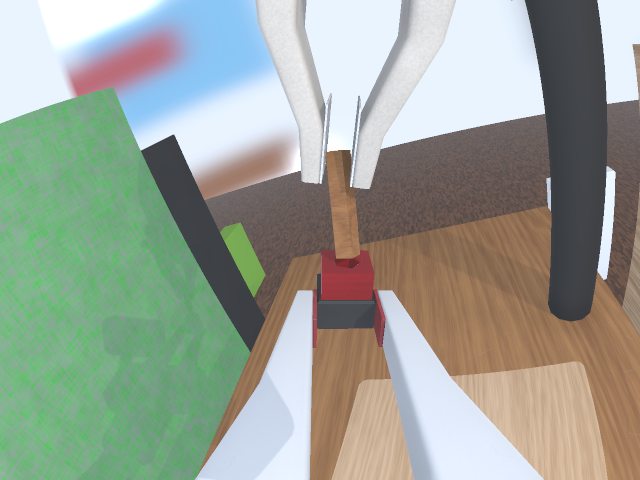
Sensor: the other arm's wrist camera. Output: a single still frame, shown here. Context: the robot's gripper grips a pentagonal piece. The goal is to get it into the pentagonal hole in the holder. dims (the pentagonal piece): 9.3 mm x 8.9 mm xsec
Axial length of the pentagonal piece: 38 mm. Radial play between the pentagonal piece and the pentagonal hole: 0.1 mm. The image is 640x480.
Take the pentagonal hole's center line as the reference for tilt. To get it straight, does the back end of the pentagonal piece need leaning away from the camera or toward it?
Toward the camera

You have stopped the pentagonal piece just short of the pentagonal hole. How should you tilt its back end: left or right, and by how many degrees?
Right, 8°

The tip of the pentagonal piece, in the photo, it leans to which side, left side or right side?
right

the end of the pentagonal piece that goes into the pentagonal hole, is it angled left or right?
right
